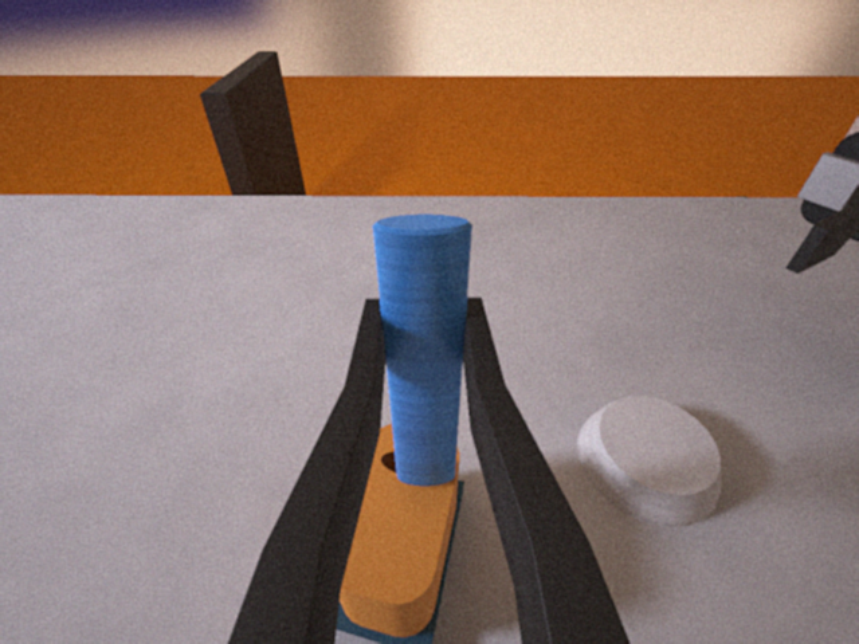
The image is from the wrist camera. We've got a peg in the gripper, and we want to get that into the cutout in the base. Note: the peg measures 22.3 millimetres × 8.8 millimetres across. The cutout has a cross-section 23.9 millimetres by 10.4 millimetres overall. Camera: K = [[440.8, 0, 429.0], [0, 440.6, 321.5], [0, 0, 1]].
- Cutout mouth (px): (409, 464)
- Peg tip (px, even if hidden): (426, 476)
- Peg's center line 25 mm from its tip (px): (425, 439)
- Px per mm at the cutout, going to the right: 2.5
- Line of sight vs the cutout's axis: 30°
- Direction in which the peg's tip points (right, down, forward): [0.00, 0.75, 0.66]
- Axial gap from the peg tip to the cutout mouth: 0.2 mm
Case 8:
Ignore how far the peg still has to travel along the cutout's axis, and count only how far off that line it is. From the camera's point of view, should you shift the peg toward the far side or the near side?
The far side
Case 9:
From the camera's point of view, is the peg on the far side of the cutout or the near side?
The near side
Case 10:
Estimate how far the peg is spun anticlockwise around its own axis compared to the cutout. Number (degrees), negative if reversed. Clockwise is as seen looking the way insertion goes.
15
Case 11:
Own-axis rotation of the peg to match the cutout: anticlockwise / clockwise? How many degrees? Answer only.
15° clockwise
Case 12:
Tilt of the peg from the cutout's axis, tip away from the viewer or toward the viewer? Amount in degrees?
1° toward
